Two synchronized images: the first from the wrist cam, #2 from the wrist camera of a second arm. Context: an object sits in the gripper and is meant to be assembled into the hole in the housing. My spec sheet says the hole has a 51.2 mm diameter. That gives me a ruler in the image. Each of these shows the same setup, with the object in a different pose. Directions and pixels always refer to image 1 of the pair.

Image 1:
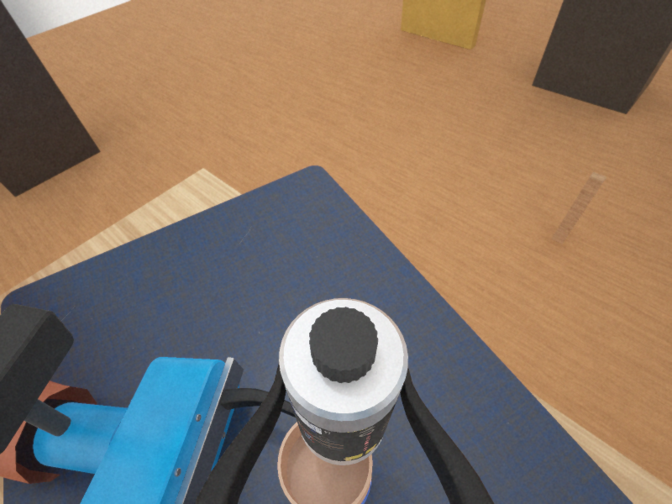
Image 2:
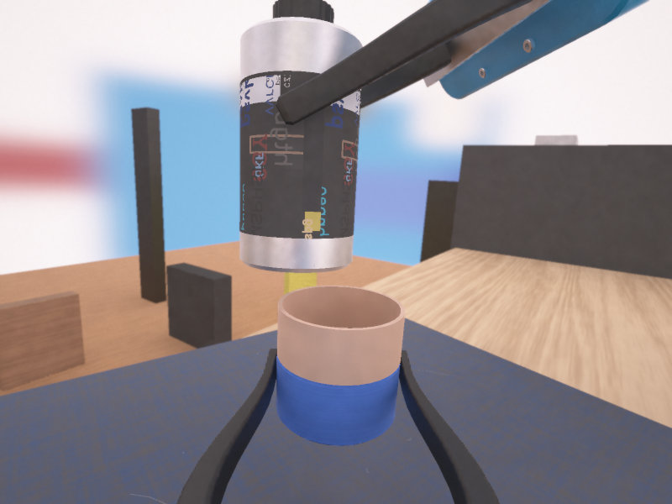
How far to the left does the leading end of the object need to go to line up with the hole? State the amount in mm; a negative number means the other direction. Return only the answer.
11.3
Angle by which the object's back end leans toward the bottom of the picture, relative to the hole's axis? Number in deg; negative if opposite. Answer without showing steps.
0
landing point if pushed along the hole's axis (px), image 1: [343, 424]

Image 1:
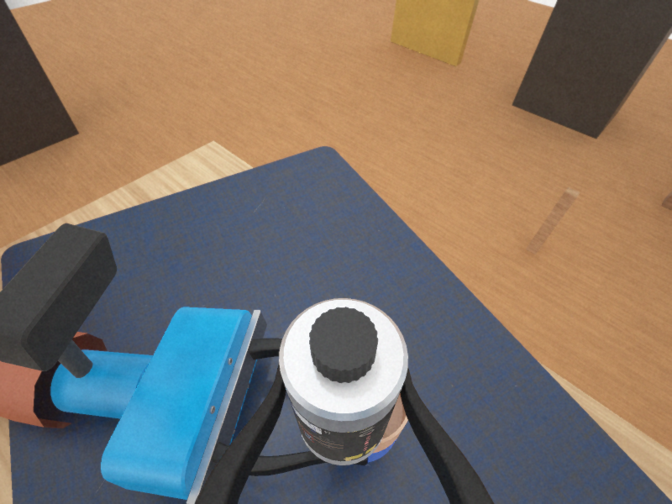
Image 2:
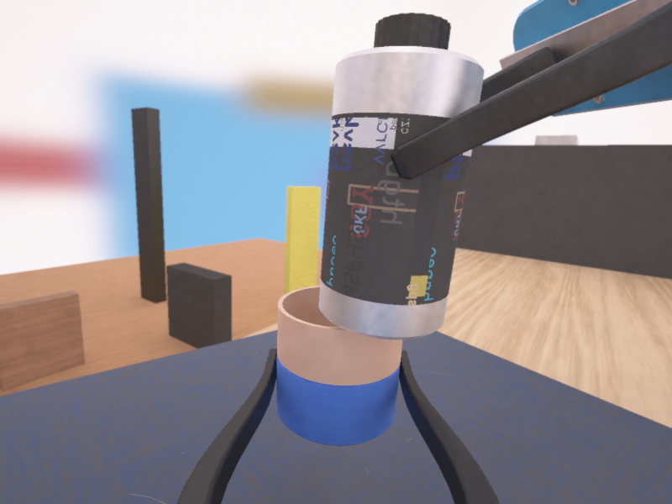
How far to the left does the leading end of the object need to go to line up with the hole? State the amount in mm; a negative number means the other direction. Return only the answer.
-10.9
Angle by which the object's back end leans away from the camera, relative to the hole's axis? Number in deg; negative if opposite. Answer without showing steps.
-2
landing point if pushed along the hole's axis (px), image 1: [342, 417]

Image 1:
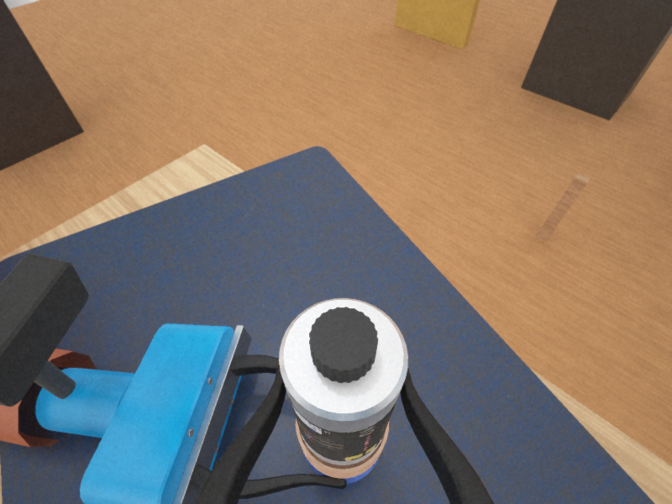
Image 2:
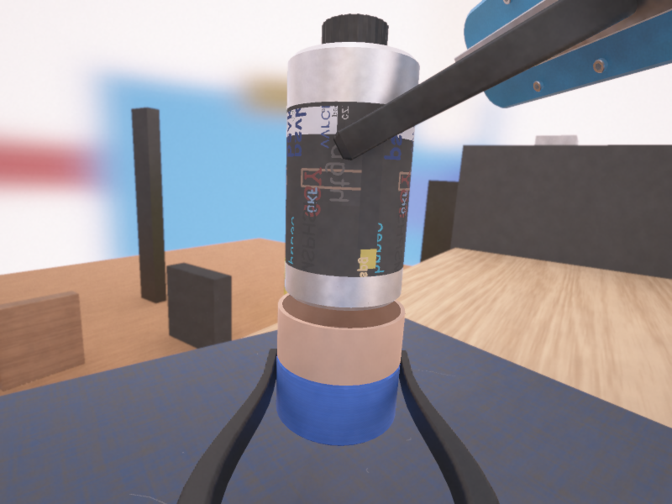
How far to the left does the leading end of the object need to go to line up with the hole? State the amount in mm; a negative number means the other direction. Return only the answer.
0.0
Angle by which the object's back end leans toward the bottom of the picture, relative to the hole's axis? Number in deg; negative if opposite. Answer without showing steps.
-1
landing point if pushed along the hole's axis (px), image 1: [342, 419]
